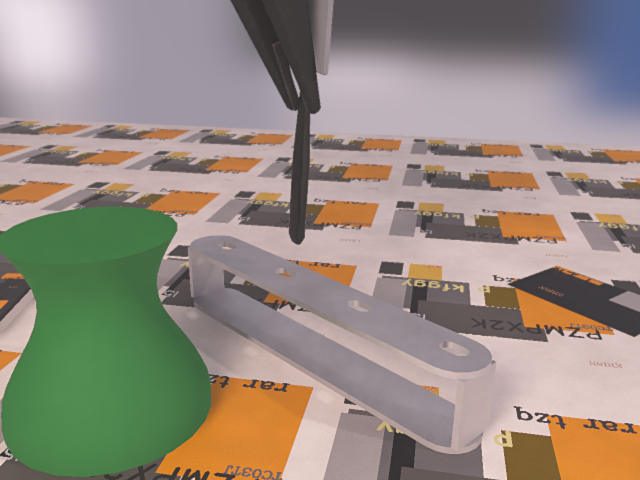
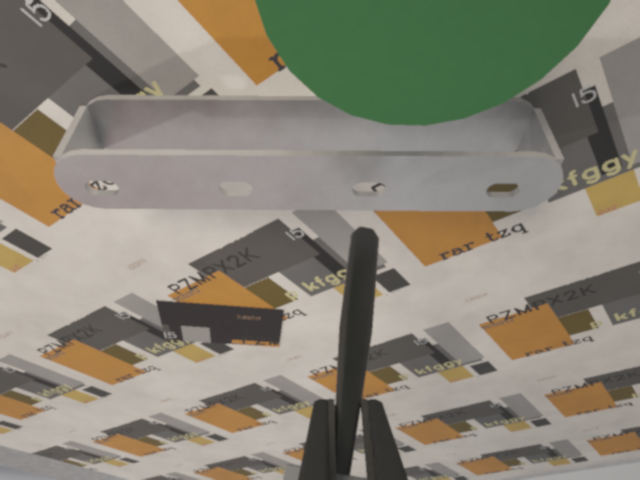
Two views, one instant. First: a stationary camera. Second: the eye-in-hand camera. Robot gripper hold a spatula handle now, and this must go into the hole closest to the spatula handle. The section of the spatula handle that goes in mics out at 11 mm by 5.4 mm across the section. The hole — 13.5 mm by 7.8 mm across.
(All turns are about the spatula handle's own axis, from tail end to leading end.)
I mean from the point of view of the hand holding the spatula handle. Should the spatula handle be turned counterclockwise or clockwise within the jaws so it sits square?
Counterclockwise
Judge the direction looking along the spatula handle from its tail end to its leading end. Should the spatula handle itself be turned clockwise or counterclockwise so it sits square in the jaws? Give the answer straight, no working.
Counterclockwise
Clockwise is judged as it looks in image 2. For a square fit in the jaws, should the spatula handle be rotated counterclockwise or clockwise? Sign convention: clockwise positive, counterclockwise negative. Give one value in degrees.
-8
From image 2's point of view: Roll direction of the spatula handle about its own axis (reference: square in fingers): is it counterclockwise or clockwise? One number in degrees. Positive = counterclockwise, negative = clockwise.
-8
